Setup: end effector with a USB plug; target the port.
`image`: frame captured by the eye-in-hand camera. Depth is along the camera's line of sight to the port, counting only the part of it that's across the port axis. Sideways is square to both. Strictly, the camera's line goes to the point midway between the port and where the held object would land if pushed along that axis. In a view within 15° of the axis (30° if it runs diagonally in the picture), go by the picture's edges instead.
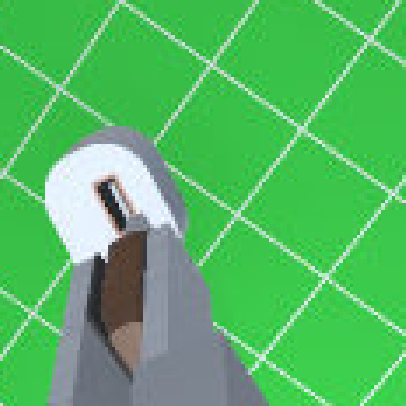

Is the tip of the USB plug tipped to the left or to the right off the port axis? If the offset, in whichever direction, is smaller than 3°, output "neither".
left
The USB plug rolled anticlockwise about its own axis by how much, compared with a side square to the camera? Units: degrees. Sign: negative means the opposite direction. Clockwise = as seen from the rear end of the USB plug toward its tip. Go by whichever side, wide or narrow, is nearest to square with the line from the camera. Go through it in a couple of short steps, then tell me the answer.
Across its tip, its midline runs from (138, 239) to (156, 231)
Square to the camera, that would run from (137, 235) to (157, 236)
So it's rolled about 31° anticlockwise
=> 31
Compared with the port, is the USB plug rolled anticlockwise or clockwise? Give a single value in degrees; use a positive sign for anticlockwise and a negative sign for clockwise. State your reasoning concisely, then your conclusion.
Across its tip, its midline runs from (138, 239) to (156, 231)
Matched to the port, that would run from (138, 239) to (156, 231)
So it's rolled about 0°
=> 0
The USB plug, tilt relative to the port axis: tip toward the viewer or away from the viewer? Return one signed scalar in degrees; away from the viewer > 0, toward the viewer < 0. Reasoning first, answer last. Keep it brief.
Tip at (147, 235)
30 mm back along its center line: (142, 324)
If it were straight, that would be at (123, 292)
The difference has a component of 22.4 px away from the viewer
At about 4.95 px/mm, that's 22.4 / 4.95 = 4.5 mm
Its rear end leans asin(4.5 / 30) = 9° that way, so its tip points toward the viewer
=> -9
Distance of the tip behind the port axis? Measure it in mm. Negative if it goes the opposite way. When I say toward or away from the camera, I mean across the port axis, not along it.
1.8
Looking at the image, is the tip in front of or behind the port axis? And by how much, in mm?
behind, 1.8 mm
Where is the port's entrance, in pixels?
(116, 204)
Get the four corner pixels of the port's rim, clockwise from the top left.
(94, 185), (113, 176), (138, 224), (120, 232)
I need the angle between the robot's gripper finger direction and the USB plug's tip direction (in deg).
0°
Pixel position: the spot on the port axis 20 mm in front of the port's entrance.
(98, 235)
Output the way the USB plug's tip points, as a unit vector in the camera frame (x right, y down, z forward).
[0.00, -0.36, 0.93]
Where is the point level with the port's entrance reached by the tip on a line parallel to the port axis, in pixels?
(149, 229)
